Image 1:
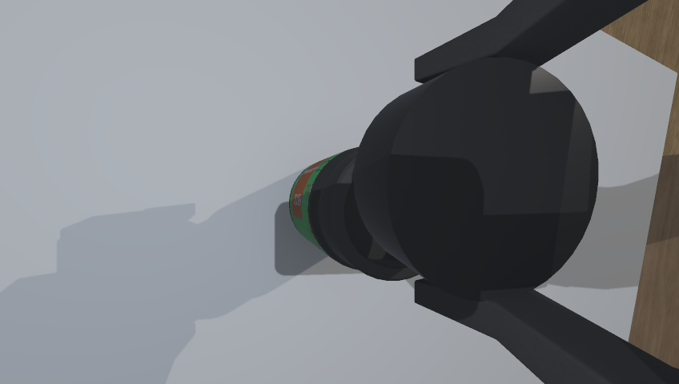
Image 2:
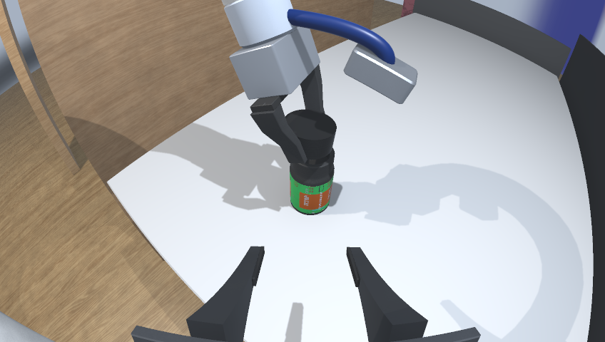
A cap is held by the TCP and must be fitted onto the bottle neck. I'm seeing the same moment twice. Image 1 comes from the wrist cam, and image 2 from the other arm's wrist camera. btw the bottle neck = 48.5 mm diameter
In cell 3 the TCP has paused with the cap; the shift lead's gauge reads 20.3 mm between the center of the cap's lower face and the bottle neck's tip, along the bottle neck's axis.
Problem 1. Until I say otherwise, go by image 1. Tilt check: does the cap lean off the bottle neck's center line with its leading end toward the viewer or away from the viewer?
away
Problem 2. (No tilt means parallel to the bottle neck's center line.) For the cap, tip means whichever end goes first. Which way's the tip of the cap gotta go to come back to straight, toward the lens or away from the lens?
Toward
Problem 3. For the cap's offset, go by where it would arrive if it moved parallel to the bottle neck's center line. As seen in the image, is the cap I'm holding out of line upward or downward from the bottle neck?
upward
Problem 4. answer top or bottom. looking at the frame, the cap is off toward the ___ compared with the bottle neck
top
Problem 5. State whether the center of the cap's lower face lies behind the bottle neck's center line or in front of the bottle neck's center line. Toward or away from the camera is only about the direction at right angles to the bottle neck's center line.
behind
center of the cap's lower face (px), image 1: x=441, y=178
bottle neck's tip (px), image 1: x=398, y=211
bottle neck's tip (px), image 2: x=313, y=151
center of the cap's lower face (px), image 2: x=307, y=142
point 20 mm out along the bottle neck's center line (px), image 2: x=314, y=137
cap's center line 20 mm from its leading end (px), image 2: x=309, y=127
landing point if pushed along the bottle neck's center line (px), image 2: x=306, y=156
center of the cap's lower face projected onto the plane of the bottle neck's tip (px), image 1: x=407, y=180
